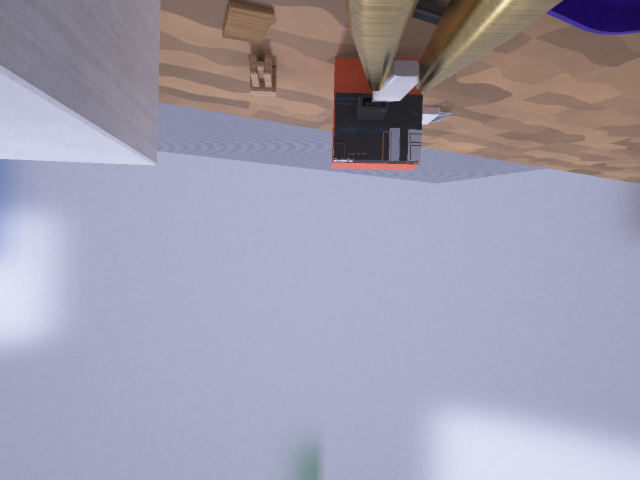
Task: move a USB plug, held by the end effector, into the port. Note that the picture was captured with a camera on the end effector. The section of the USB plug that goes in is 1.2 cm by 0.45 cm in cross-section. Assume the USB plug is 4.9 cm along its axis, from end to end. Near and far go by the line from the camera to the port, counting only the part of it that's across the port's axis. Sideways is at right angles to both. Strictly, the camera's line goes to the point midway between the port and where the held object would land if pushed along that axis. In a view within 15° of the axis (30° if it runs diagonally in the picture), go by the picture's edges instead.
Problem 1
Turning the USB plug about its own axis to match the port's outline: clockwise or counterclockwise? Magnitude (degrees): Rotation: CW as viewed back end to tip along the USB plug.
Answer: clockwise, 1°

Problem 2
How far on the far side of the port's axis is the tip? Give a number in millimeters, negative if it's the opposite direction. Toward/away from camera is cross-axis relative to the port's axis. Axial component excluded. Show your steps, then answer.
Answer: Tip at (382, 97), port at (373, 101)
Gap along the axis ≈ 7.3 mm
Pushed straight in, it lands at (381, 101)
Its miss has a component of 2.6 px farther from the camera
Scale that way ≈ 1.81 px/mm
Offset = 2.6 / 1.81 = 1.4 mm
Answer: 1.4

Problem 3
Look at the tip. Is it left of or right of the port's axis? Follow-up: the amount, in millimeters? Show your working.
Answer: Tip at (382, 97), port at (373, 101)
Gap along the axis ≈ 7.3 mm
Pushed straight in, it lands at (381, 101)
Its miss has a component of 6.5 px right
Scale that way ≈ 1.8 px/mm
Offset = 6.5 / 1.8 = 3.6 mm
Answer: right, 3.6 mm

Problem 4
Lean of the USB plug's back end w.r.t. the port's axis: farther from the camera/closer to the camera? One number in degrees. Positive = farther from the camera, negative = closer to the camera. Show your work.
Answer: If it were straight, the USB plug would be seen about 20° from end-on
It's seen about 18° from end-on
Its back end leans 20 - 18 = 2° closer to the camera, so its tip points farther from the camera
Answer: -2
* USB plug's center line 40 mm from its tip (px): (401, 74)
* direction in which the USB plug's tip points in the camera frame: [-0.06, -0.08, 0.99]
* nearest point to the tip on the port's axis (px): (375, 97)
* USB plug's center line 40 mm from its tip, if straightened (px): (395, 67)
